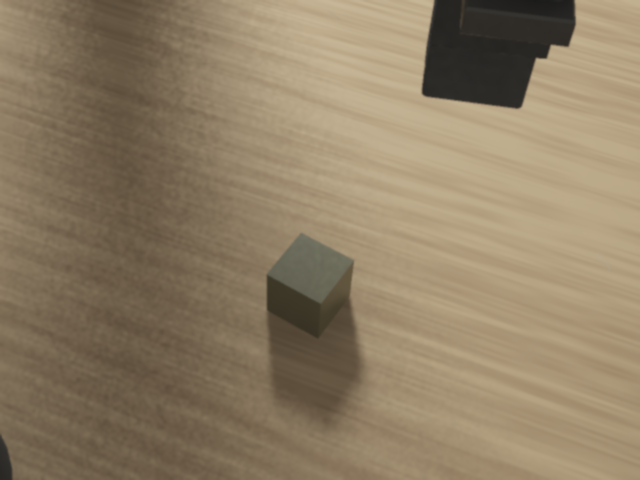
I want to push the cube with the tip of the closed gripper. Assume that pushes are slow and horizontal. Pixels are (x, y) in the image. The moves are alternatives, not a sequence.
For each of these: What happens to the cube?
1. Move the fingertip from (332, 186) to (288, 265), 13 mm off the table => It slides, and turns counterclockwise by about 25° (seen from above).
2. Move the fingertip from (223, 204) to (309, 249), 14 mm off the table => It slides, and turns clockwise by about 50° (seen from above).
